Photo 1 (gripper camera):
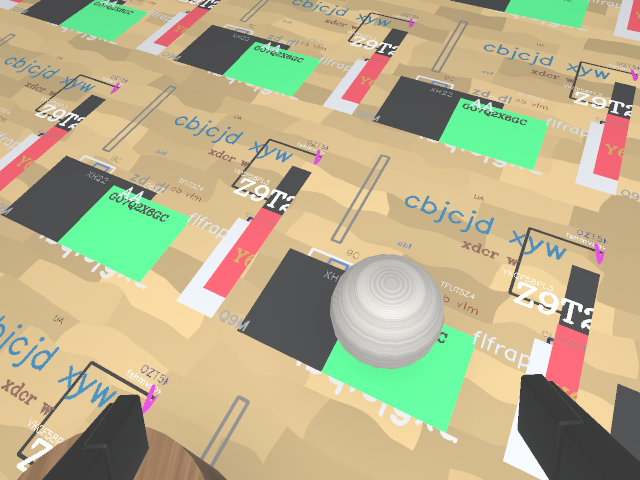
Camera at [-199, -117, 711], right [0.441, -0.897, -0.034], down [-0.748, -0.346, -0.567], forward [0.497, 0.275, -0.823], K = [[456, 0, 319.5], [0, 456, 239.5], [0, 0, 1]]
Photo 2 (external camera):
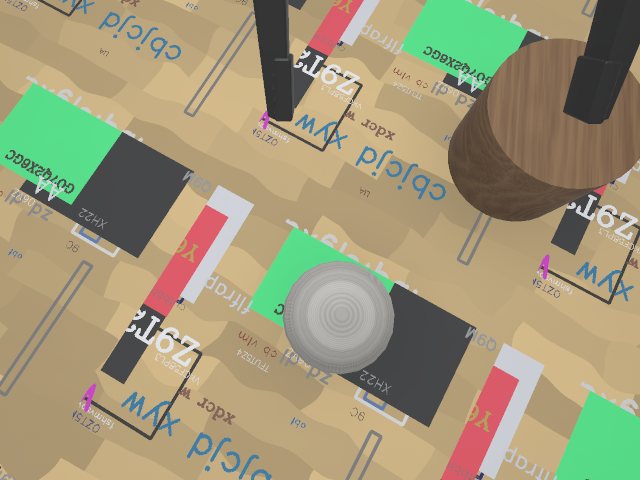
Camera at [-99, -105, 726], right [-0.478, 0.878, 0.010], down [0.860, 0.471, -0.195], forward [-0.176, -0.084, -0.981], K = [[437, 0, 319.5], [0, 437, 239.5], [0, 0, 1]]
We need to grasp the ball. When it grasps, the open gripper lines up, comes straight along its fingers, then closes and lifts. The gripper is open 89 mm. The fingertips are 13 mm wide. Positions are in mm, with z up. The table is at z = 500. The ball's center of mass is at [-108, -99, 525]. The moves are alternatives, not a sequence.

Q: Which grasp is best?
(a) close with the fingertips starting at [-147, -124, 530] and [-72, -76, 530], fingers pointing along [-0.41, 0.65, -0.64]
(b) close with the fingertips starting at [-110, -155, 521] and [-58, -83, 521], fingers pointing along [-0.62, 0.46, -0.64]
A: (a)
